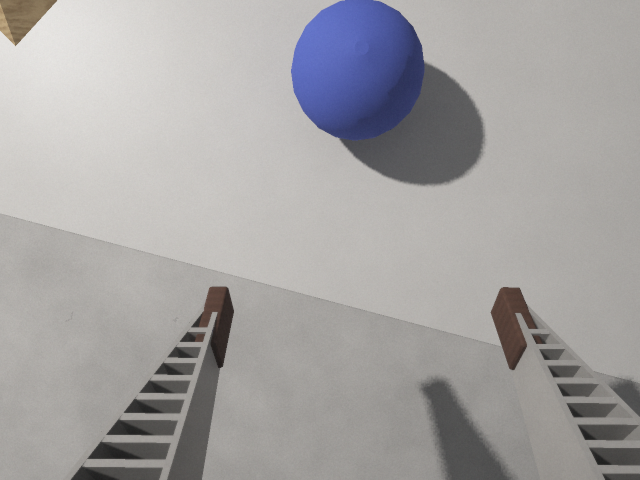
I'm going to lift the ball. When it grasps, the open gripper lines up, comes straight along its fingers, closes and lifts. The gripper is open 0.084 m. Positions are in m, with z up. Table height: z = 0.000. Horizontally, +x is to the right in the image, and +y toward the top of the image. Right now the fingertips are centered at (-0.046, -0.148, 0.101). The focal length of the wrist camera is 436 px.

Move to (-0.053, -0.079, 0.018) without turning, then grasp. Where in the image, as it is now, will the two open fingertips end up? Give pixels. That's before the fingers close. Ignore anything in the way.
(252, 131) and (419, 130)

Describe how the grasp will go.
A finger catches its edge, and pushes it aside.
